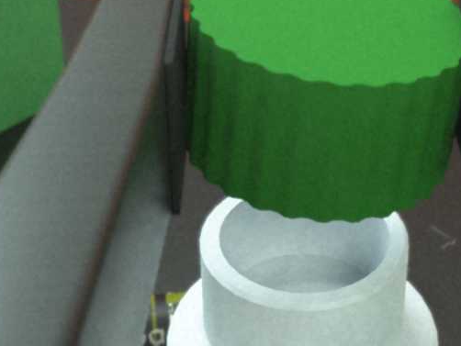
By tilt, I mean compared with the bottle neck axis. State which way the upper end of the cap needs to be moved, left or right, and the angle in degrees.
Left, 6 degrees
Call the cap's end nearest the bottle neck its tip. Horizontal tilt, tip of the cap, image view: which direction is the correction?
Right
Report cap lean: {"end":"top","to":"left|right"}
{"end":"top","to":"right"}
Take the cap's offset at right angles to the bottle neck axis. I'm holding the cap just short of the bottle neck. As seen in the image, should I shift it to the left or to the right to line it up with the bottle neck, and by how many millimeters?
To the left, 1.3 mm
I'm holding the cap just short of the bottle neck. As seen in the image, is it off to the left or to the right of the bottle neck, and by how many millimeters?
To the right, 1.3 mm
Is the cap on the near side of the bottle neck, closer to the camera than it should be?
Yes
